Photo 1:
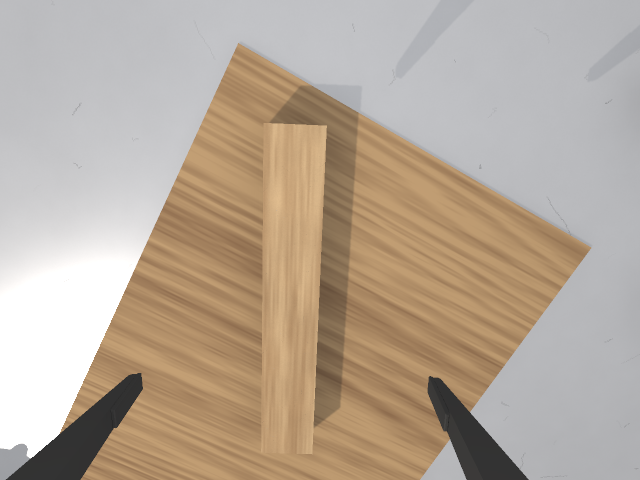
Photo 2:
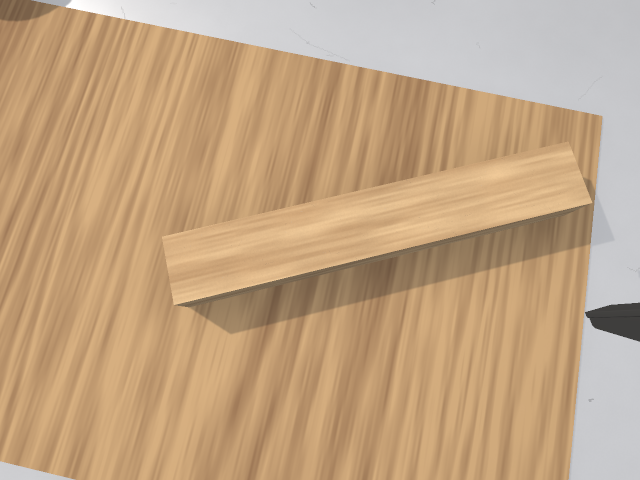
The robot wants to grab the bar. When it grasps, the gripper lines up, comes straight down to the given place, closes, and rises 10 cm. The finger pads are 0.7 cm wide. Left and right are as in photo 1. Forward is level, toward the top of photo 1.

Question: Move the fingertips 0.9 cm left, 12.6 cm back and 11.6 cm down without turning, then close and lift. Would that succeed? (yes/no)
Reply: yes
